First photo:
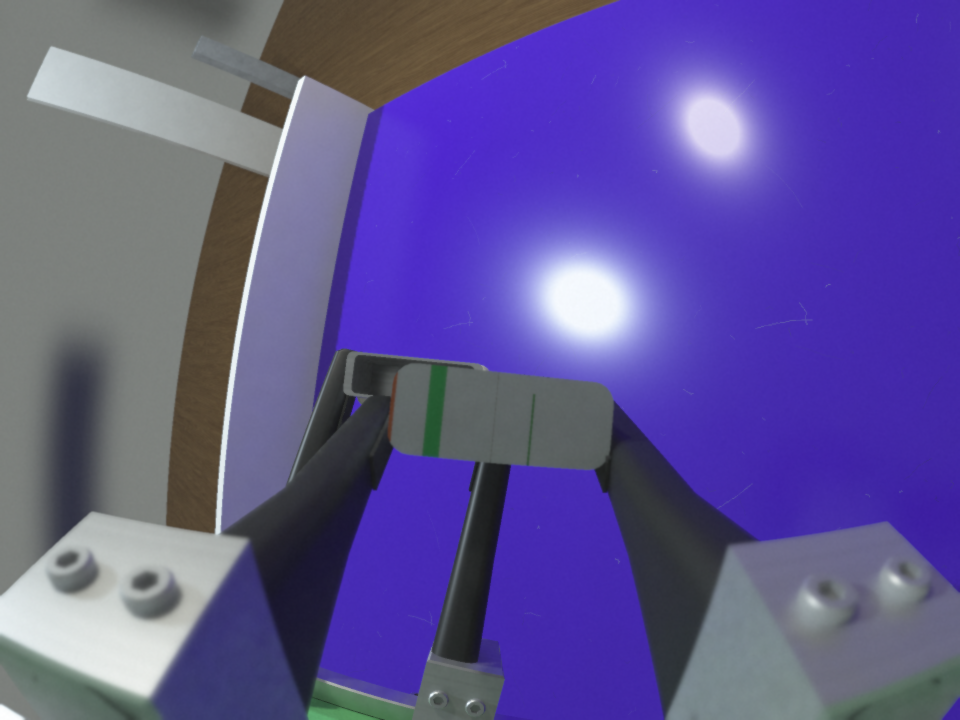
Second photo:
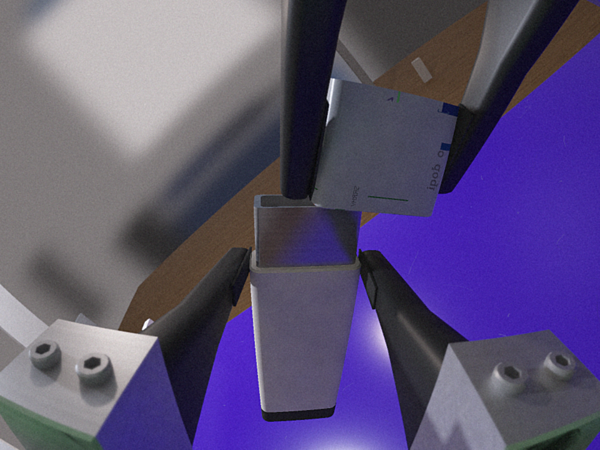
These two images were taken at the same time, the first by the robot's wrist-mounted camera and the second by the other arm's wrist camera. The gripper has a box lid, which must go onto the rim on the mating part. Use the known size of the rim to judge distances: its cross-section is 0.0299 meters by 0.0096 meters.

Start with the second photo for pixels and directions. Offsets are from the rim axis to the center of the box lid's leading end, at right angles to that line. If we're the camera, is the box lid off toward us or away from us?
toward us

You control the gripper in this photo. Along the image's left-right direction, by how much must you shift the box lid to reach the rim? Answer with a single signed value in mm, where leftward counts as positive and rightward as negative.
+17.4 mm

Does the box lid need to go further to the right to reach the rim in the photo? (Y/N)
N

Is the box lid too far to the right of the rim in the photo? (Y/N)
Y

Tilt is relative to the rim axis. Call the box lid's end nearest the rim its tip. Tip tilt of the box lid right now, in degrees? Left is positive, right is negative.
+5.5°

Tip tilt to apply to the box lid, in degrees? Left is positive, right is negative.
-5.5°

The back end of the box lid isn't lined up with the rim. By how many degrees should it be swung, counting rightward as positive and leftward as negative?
-5.5°

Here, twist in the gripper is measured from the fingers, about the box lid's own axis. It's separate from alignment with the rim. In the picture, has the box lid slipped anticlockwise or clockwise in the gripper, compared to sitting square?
clockwise

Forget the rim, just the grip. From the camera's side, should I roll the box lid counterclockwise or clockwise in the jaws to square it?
counterclockwise

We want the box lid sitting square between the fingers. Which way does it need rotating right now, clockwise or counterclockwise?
It needs rotating counterclockwise, by 4.9°.
